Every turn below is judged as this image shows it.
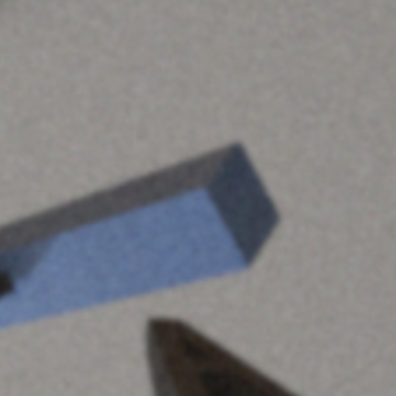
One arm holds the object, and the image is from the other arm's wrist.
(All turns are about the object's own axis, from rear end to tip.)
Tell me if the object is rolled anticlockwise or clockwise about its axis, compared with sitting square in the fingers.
Anticlockwise
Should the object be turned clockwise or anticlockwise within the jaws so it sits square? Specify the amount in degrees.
16° clockwise
